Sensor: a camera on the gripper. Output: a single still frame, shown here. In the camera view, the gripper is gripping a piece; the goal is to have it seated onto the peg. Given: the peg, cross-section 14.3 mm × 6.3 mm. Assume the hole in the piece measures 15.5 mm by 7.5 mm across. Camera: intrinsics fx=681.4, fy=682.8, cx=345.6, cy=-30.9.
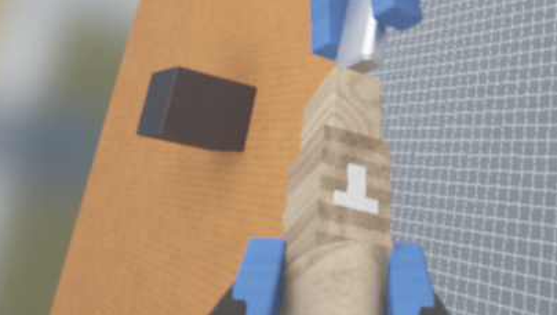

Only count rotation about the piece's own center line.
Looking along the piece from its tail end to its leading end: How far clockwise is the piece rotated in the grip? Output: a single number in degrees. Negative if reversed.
22
